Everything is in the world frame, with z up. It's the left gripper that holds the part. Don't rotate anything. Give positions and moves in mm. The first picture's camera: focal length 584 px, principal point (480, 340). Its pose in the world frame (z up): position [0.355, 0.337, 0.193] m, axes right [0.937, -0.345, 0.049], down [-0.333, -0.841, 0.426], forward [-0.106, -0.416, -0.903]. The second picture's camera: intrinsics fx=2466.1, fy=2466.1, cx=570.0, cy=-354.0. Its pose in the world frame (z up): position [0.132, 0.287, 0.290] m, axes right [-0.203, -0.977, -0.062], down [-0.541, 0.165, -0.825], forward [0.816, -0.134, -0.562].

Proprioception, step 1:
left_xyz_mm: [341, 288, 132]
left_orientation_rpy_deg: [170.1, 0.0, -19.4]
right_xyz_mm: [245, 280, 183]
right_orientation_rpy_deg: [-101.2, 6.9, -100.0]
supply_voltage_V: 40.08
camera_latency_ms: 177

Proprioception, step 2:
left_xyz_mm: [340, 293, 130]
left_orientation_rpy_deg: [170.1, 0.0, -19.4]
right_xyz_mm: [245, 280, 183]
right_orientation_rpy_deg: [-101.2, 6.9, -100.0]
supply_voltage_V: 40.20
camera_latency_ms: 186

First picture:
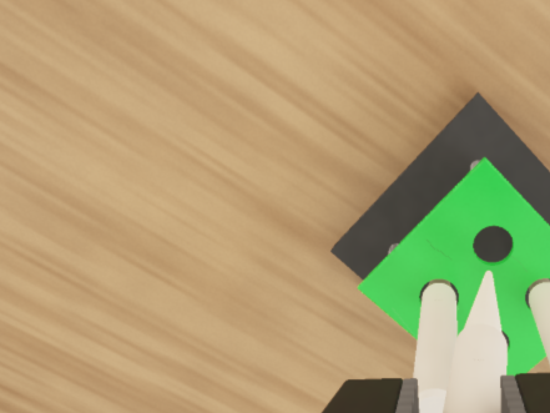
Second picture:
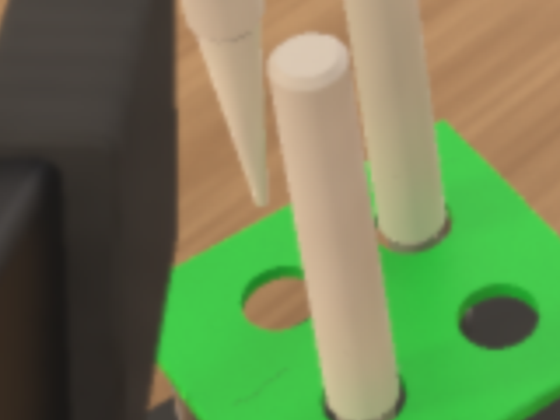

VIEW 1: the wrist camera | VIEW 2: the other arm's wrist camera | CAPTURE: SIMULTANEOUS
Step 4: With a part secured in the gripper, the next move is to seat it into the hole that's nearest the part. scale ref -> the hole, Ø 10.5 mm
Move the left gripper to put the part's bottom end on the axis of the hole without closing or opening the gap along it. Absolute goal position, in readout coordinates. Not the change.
[342, 293, 130]
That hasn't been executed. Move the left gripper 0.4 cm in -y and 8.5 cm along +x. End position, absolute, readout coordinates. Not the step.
[425, 289, 130]
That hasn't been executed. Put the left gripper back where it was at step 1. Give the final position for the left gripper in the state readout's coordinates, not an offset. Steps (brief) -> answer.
Now at [340, 293, 130]
Move by [1, -5, 2]
x: 340 + 1 = 341
y: 293 - 5 = 288
z: 130 + 2 = 132
So: [341, 288, 132]
